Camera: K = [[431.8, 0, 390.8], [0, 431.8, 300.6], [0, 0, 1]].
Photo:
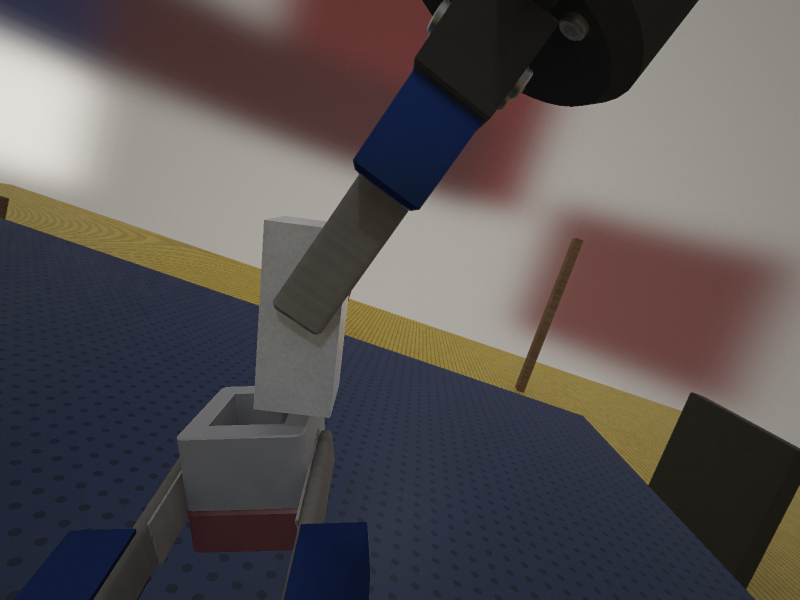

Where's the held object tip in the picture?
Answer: (299, 396)

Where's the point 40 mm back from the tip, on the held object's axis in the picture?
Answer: (313, 230)

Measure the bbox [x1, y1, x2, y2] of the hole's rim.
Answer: [208, 392, 299, 425]

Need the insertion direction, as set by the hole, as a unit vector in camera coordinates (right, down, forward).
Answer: [0.03, 0.98, 0.21]

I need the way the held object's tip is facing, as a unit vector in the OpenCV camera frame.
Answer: [-0.13, 0.96, 0.24]

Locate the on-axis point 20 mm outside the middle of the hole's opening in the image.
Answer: (250, 334)

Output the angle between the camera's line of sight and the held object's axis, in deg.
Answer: 63°

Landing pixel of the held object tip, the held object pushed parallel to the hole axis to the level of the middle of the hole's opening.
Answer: (301, 419)

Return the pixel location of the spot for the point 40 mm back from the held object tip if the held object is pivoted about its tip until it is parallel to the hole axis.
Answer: (286, 229)

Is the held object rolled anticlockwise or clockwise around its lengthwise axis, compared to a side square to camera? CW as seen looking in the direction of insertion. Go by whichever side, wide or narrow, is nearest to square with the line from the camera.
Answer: Clockwise

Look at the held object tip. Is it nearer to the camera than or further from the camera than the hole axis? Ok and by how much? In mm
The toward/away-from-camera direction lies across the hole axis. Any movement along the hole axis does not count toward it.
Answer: Nearer, 11 mm

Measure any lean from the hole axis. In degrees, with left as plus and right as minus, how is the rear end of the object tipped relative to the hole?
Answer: -8°

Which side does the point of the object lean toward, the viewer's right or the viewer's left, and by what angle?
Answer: The viewer's left, 8°

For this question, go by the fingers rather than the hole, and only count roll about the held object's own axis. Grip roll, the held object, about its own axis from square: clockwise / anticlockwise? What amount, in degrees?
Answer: 0°

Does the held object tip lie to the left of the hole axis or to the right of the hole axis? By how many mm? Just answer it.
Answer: Right, 10 mm

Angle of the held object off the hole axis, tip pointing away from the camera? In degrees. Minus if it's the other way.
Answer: 4

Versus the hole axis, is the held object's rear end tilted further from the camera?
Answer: No
